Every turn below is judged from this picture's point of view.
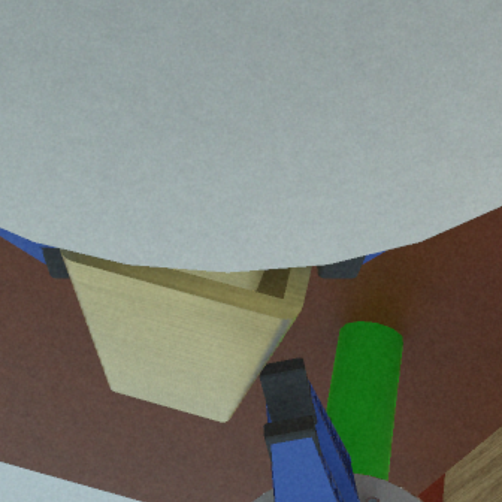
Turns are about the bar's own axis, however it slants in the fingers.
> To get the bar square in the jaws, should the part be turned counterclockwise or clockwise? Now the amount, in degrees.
15° counterclockwise
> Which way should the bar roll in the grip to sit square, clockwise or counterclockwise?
Counterclockwise
